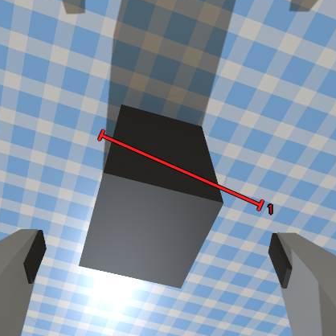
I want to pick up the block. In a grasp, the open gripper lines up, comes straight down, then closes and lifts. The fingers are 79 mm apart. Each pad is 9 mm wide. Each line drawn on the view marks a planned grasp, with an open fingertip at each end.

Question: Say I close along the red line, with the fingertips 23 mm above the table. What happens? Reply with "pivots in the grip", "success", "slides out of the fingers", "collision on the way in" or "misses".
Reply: success
